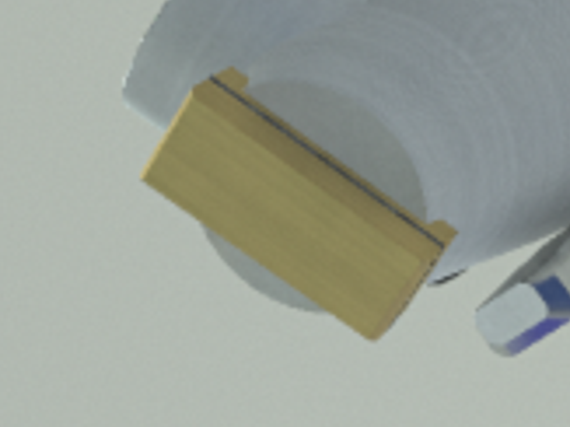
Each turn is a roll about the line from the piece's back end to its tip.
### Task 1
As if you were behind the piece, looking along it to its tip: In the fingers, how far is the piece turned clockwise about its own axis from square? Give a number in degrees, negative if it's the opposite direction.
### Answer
+19

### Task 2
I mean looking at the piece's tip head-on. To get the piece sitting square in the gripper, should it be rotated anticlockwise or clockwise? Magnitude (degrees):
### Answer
19 deg clockwise

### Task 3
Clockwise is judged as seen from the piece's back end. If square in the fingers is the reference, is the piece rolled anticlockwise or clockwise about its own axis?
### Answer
clockwise
